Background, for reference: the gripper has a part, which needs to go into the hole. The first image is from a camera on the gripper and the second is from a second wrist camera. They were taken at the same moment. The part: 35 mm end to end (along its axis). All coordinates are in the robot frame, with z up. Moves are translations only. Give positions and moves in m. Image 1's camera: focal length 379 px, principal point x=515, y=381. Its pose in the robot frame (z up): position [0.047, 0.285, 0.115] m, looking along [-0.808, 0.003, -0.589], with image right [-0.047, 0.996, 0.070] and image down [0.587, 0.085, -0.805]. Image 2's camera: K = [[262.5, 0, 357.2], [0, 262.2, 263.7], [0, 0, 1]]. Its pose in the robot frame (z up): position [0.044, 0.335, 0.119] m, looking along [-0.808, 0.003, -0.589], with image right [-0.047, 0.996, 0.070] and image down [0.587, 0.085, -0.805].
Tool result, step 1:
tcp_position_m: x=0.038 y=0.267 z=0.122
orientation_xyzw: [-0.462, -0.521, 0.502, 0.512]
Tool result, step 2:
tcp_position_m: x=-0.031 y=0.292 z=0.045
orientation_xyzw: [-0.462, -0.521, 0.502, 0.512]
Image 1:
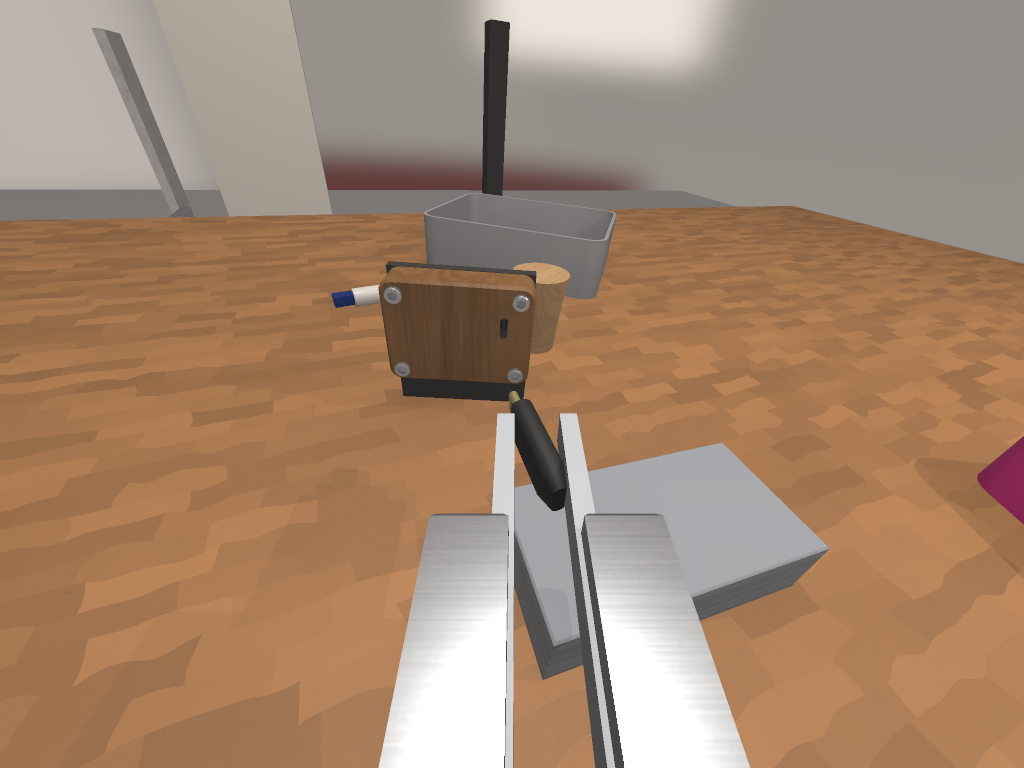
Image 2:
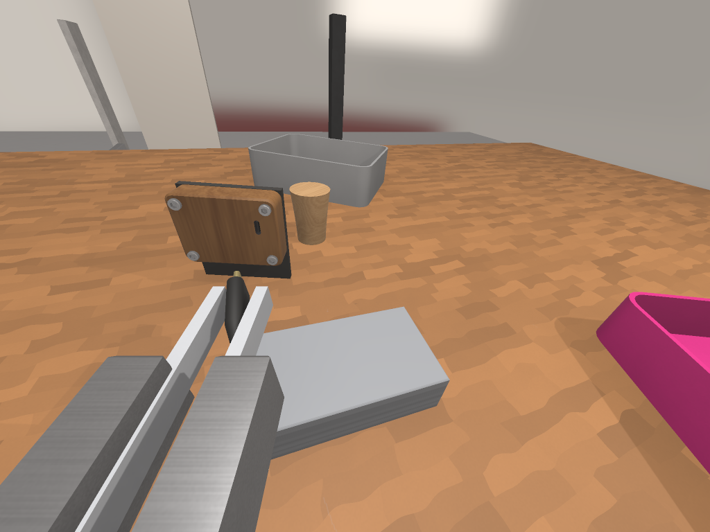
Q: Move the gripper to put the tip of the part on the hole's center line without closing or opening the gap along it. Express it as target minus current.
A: x=0.000 y=-0.004 z=0.002
